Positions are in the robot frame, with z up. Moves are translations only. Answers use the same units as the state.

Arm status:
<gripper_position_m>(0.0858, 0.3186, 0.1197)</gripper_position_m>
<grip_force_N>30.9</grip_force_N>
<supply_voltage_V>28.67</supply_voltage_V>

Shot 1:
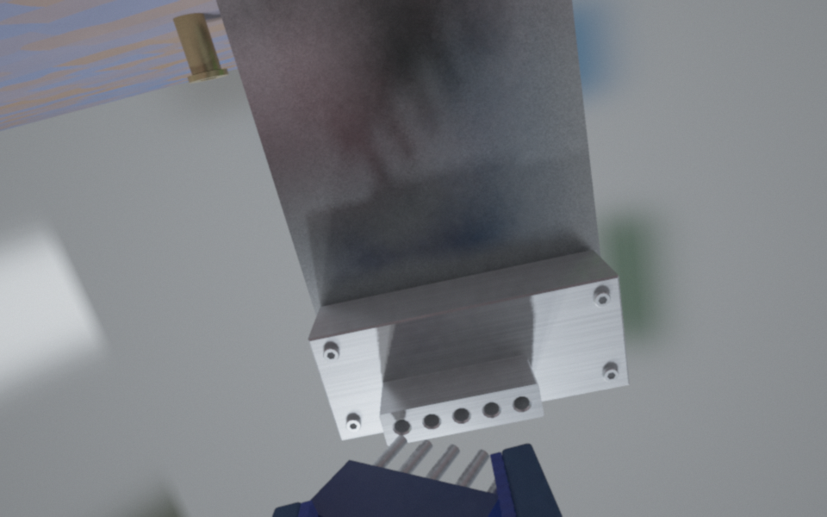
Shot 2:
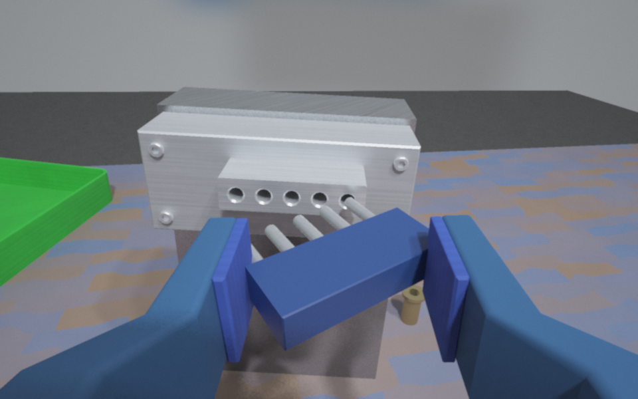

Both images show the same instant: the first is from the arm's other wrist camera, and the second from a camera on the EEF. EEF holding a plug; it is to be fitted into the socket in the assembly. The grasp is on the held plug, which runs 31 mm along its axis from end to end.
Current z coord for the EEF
0.1197 m
